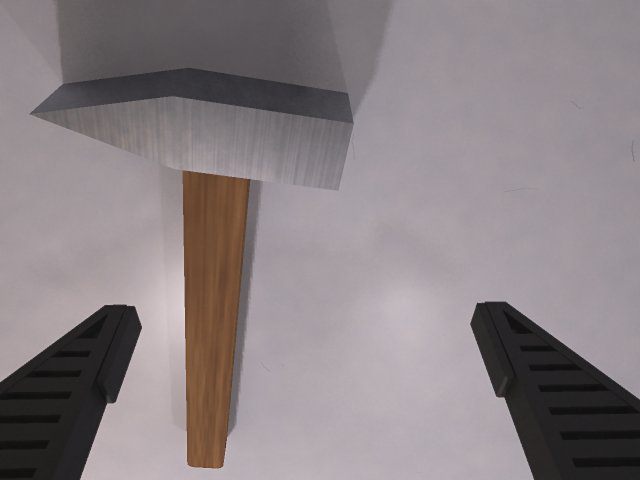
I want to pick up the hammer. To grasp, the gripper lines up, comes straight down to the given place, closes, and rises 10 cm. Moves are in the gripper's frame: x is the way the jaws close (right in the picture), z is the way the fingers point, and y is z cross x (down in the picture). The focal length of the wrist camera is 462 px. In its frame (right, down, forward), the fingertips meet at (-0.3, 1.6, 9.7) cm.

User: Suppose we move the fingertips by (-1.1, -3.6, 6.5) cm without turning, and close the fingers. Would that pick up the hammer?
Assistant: No

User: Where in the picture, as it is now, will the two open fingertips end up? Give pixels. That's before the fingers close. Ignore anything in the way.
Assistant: (135, 43) and (395, 45)

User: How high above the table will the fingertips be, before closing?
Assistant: 0.8 cm

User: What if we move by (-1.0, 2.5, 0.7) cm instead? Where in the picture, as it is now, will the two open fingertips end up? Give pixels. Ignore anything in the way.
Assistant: (131, 360) and (406, 357)

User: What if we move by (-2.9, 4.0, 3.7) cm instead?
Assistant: (109, 313) and (326, 311)

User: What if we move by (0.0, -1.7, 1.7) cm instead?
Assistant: (142, 200) and (468, 199)

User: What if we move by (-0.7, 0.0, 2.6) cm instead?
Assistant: (142, 237) and (418, 236)

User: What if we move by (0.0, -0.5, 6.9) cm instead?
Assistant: (196, 141) and (415, 141)

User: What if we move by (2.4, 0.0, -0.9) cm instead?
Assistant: (253, 347) and (606, 343)
